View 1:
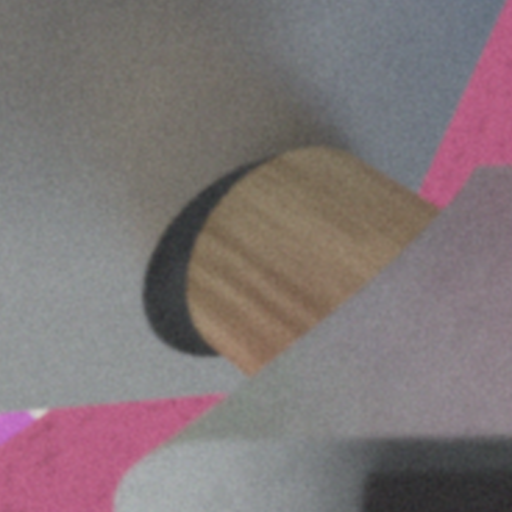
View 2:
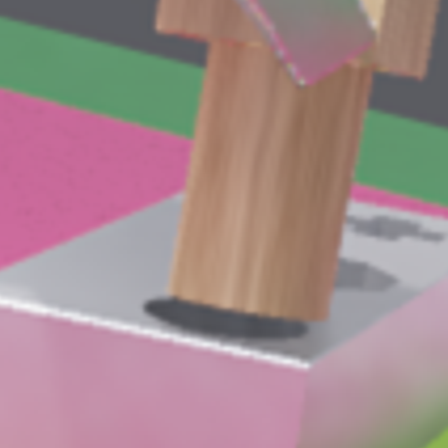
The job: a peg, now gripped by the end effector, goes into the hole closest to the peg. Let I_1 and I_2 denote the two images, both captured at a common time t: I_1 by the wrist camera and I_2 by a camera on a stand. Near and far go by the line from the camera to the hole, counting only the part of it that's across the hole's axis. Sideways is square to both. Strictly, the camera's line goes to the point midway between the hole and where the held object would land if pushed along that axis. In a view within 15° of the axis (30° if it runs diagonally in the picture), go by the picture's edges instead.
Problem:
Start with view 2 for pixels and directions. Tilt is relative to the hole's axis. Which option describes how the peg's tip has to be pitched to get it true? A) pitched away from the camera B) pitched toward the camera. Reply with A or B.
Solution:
A
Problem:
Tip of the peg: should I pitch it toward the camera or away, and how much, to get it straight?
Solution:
Away, 9°
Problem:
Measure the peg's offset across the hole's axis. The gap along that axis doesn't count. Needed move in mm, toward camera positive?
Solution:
1 mm
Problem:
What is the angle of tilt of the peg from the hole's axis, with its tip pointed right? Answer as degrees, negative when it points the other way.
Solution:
-2
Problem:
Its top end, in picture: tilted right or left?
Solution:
right
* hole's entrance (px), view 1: (257, 258)
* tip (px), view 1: (293, 256)
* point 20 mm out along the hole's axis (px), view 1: (344, 352)
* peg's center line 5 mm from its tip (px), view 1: (316, 273)
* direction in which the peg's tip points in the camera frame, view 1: [-0.70, -0.39, 0.59]
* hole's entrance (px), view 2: (225, 317)
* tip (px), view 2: (247, 306)
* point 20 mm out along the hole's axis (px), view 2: (240, 211)
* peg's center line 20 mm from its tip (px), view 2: (266, 198)
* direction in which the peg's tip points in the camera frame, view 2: [-0.17, 0.98, 0.10]
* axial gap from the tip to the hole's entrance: 2 mm
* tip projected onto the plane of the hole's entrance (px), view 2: (245, 319)
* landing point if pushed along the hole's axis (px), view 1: (283, 245)
